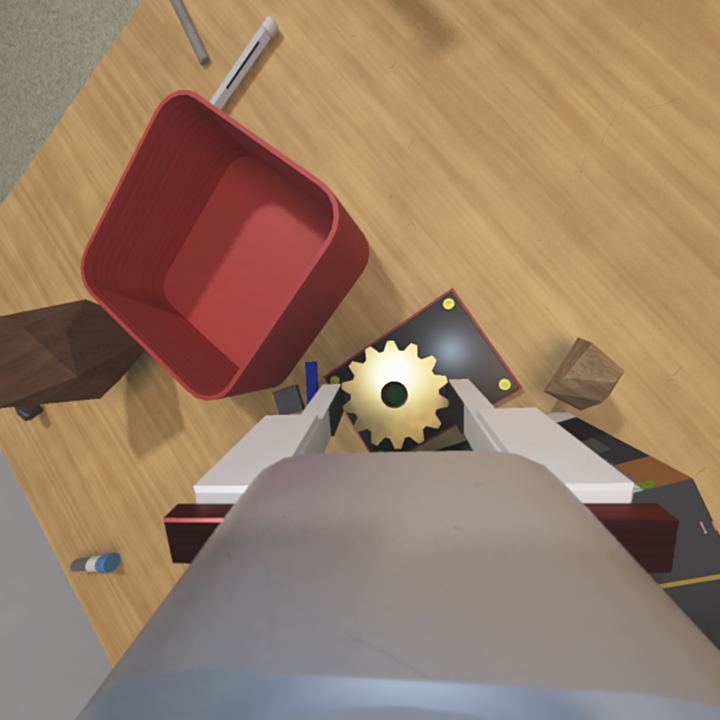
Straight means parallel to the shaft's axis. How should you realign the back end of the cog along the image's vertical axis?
Tilt it down
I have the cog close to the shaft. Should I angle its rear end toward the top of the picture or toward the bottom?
Bottom
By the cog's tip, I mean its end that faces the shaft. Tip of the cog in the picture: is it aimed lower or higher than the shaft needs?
lower
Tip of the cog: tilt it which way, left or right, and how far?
10° to the right
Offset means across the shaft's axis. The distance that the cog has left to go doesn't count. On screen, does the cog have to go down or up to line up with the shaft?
Down
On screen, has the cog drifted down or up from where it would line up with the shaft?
Up
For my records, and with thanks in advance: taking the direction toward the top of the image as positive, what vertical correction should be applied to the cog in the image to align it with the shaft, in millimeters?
-2.4 mm
